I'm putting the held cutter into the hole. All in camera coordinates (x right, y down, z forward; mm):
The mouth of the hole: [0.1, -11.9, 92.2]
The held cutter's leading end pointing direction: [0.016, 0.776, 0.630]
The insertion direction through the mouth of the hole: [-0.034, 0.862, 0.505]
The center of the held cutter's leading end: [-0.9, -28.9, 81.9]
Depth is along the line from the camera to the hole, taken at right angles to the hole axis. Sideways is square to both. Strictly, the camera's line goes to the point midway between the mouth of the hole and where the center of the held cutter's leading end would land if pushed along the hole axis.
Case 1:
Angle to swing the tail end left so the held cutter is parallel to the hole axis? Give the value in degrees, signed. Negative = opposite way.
-3
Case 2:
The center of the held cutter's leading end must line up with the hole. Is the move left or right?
right
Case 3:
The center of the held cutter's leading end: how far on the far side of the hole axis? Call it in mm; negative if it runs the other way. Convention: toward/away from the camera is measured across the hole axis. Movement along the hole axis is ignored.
0
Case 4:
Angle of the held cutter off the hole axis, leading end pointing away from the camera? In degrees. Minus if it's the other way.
9
